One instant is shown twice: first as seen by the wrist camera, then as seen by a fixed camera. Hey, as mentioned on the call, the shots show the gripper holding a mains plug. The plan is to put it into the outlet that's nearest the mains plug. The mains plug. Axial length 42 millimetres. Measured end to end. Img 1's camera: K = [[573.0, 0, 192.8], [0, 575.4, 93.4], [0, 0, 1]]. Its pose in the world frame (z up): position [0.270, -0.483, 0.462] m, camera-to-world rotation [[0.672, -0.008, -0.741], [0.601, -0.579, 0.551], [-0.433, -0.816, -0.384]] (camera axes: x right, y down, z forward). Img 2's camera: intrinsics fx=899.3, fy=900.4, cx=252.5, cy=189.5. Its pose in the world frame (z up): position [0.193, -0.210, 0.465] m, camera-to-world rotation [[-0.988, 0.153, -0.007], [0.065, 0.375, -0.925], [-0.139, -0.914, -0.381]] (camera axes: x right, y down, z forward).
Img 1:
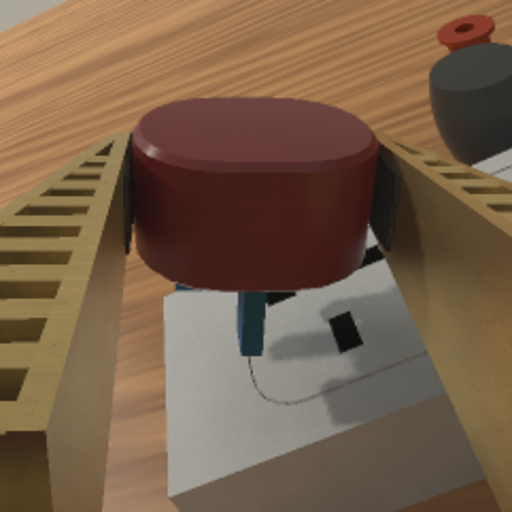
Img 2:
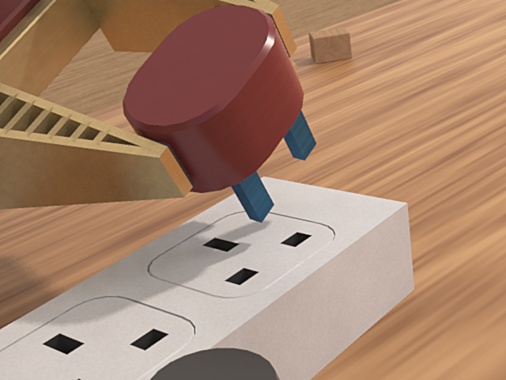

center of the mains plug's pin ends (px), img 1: (244, 315)
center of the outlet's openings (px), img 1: (334, 305)
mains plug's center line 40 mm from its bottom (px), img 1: (253, 134)
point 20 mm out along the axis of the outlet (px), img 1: (302, 239)
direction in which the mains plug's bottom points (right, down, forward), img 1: [-0.02, 0.95, 0.32]
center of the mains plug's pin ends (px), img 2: (256, 174)
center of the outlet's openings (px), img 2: (241, 250)
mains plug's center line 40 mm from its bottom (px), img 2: (199, 67)
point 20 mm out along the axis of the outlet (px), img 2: (230, 179)
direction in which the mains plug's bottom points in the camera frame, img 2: [0.35, 0.63, 0.69]
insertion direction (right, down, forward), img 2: [0.14, 0.91, 0.38]
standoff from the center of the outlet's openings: 13.7 mm
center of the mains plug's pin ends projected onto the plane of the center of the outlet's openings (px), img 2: (263, 219)
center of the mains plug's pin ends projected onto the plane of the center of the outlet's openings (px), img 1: (269, 358)

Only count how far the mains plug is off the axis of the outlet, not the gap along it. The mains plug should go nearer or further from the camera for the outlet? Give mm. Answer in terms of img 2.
Nearer, 17.0 mm.

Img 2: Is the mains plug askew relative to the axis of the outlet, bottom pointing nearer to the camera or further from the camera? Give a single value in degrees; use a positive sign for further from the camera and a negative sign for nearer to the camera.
23

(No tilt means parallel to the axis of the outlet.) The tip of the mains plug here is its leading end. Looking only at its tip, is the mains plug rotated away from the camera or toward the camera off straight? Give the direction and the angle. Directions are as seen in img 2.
Away from the camera, 23°

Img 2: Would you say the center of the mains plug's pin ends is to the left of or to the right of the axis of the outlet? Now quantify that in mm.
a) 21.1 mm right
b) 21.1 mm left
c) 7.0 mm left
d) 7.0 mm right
d

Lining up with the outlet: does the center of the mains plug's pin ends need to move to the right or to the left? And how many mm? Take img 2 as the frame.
left, 7.0 mm

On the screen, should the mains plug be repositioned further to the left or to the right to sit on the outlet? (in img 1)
It should be repositioned further to the right.

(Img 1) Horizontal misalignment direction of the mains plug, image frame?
left
